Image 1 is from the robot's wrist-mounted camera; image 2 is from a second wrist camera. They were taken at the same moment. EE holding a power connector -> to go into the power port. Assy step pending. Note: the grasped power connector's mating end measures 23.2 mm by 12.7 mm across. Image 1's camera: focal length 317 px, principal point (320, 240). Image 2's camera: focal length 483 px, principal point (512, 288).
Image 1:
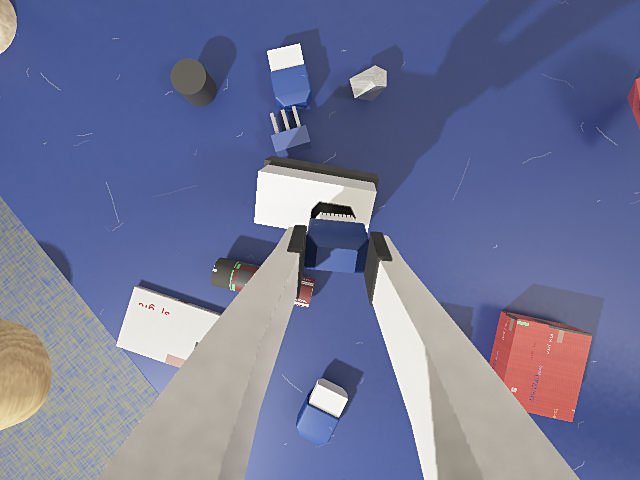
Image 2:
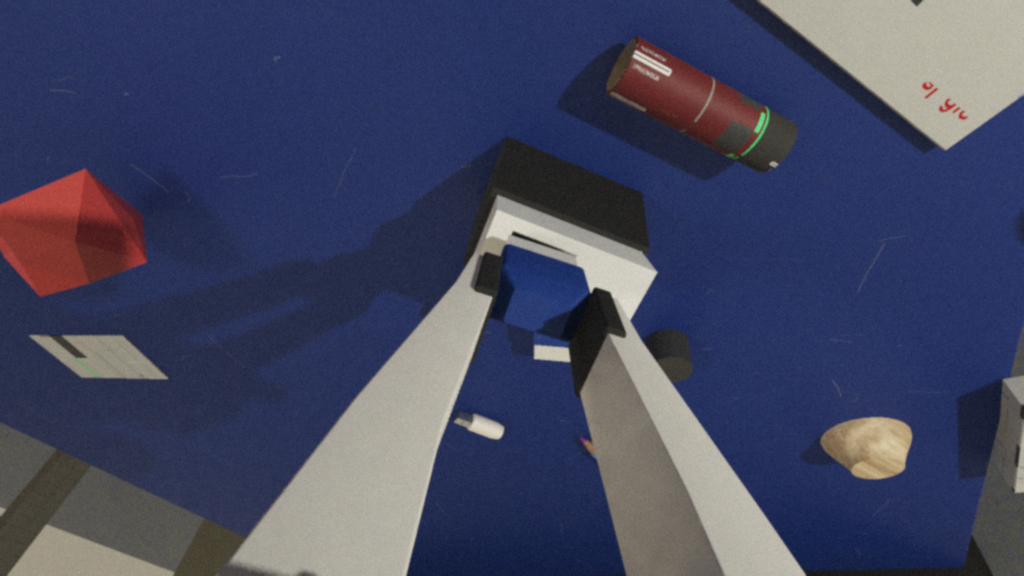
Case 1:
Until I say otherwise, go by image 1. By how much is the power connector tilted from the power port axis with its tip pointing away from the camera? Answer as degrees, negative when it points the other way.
-0.1
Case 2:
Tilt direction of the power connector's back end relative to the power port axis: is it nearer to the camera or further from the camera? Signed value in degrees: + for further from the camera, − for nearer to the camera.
0.1
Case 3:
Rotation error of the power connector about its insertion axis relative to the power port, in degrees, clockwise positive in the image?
-3.8
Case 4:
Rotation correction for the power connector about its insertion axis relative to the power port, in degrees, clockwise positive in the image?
+3.8
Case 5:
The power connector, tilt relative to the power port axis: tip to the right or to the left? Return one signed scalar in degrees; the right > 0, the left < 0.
-3.5
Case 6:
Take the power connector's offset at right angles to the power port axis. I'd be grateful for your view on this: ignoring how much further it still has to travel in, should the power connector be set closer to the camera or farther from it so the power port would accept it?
closer
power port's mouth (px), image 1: (332, 216)
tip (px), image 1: (335, 225)
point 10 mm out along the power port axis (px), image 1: (331, 222)
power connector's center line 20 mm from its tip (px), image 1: (335, 240)
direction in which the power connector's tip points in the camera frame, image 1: [0.03, -0.39, 0.92]
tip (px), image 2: (535, 262)
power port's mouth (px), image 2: (537, 260)
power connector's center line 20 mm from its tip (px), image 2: (536, 285)
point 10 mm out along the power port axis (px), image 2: (539, 271)
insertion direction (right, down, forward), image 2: [-0.02, -0.41, 0.91]
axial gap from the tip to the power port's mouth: 8 mm
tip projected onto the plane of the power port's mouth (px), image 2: (534, 253)
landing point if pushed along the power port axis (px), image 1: (335, 220)
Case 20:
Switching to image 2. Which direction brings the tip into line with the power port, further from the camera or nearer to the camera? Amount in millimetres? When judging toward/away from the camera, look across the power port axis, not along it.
3 mm further
